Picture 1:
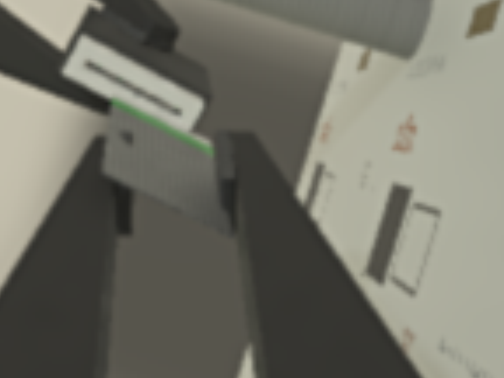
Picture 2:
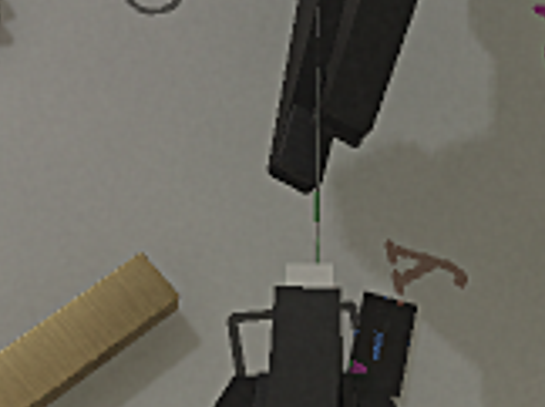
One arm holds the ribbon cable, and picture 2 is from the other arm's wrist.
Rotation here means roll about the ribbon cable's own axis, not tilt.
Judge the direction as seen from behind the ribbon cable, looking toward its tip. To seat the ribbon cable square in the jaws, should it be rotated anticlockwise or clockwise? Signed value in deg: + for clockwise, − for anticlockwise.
-30

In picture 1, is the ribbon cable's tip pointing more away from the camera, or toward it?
Away
